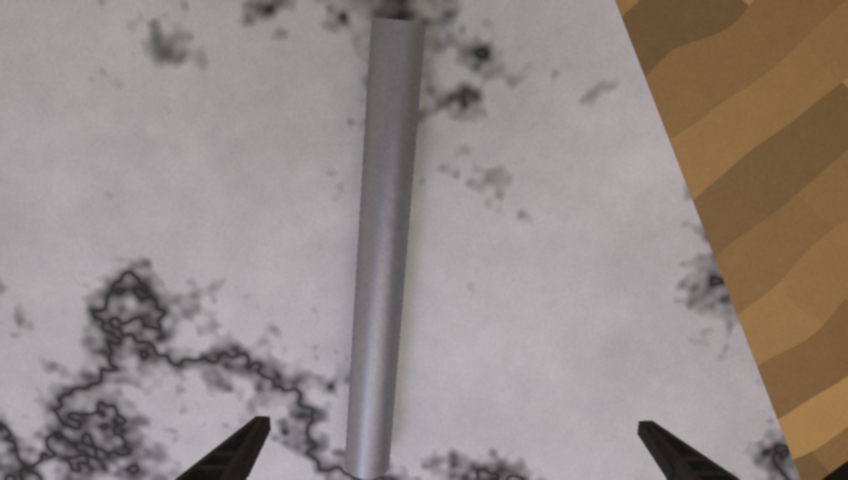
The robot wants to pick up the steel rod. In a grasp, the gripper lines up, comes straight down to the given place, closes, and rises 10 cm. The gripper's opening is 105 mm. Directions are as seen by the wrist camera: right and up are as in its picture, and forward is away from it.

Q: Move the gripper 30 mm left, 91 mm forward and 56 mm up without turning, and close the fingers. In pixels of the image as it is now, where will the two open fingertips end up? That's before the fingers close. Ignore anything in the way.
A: (261, 232) and (491, 235)

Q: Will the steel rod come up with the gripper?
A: Yes.
